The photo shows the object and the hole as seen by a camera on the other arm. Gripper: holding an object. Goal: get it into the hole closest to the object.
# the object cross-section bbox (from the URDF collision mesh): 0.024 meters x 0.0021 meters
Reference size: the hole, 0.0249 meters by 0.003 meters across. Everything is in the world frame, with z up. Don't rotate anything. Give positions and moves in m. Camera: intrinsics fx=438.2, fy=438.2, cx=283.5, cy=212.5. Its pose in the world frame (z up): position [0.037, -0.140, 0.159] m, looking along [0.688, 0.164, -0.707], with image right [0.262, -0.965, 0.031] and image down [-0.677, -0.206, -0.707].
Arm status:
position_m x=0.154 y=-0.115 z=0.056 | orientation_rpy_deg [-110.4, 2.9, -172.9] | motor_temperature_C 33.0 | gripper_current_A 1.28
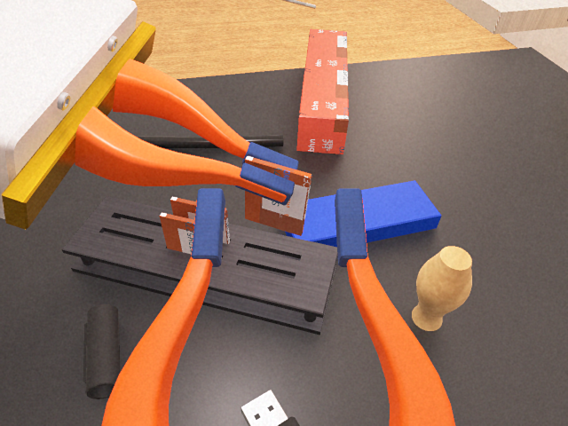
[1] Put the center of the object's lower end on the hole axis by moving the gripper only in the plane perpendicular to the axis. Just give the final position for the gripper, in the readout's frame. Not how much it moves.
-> x=0.154 y=-0.115 z=0.056

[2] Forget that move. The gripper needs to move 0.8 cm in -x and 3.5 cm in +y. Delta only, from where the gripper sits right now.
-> x=-0.008 y=0.035 z=0.000
